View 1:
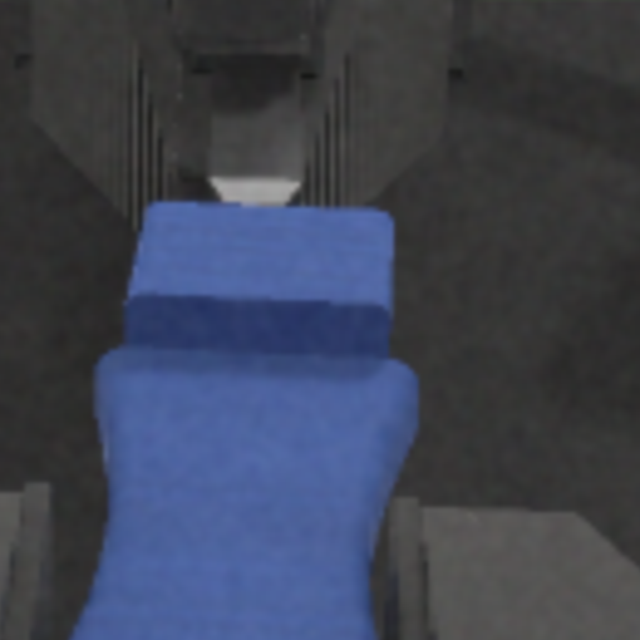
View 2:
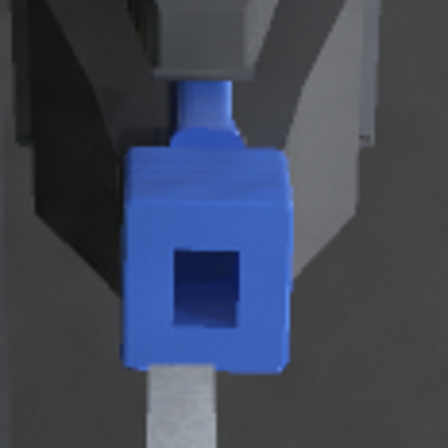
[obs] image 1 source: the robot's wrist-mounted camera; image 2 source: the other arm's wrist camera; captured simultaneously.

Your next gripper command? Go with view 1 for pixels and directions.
Swing the gripped part's tail end 3° to the right, pivoting on its leading end. Shift the gripped part 1 mm to the left and 2 mm away from the viewer. Then push it straight on.
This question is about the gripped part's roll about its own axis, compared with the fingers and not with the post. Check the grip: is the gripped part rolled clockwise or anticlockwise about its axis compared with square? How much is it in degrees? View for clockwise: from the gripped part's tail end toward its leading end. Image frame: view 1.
Anticlockwise, 1°
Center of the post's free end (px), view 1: (254, 219)
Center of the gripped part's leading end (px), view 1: (268, 300)
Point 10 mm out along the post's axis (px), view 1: (252, 310)
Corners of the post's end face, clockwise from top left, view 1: (225, 202), (284, 204), (283, 235), (224, 233)
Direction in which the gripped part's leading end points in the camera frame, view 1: [0.07, -0.39, 0.92]
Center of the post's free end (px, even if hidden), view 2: (181, 392)
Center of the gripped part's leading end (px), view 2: (206, 289)
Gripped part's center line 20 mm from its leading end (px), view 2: (202, 173)
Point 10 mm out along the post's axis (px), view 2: (181, 311)
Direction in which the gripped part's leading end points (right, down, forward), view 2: [0.00, 0.35, -0.94]
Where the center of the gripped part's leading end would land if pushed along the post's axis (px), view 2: (208, 382)
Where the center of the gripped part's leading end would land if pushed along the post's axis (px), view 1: (269, 193)
